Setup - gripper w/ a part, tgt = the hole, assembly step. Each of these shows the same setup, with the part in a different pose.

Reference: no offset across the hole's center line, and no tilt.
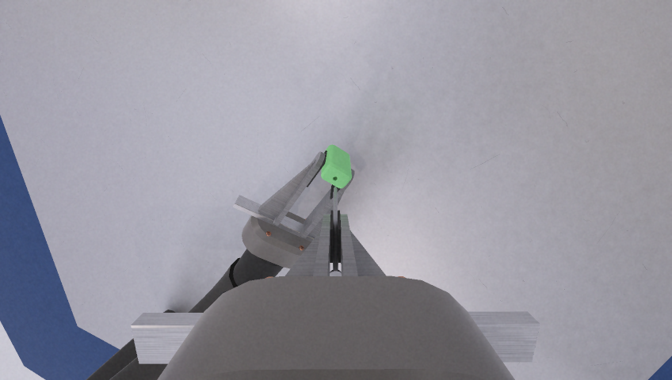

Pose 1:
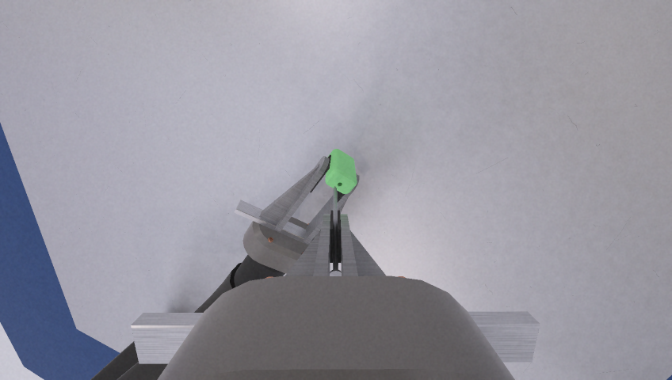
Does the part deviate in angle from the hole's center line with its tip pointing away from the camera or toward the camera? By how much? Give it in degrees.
0.2° away
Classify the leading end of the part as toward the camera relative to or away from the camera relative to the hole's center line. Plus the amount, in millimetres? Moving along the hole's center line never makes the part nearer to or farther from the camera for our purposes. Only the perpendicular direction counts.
0 mm
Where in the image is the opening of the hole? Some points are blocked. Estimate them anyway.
(340, 184)
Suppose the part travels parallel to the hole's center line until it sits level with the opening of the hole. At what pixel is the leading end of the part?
(335, 184)
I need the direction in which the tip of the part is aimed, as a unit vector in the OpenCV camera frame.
[-0.01, -0.55, 0.83]
